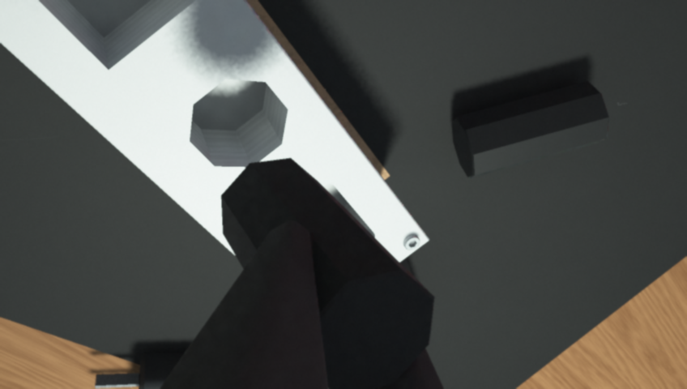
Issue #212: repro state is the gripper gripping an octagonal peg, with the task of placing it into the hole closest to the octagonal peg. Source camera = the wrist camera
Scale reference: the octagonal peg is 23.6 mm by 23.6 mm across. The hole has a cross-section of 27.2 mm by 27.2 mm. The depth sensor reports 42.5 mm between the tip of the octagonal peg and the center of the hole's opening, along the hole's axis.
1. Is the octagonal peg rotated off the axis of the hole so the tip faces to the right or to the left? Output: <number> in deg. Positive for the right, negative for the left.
-7

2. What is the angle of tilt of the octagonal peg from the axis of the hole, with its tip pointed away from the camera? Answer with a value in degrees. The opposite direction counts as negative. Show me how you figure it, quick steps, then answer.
Tip at x=270, y=206
50 mm back along its center line: x=362, y=322
If it were straight, that would be at x=338, y=356
The difference has a component of 17.8 px nearer to the camera
At about 3.86 px/mm, that's 17.8 / 3.86 = 4.6 mm
Its tail end leans asin(4.6 / 50) = 5° that way, so its tip points further from the camera
So: 5
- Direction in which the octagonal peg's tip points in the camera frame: [-0.41, -0.39, 0.83]
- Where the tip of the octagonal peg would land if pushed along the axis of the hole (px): x=234, y=126
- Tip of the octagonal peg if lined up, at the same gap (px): x=276, y=204
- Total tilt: 9 deg
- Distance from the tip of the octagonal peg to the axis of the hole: 1.5 mm
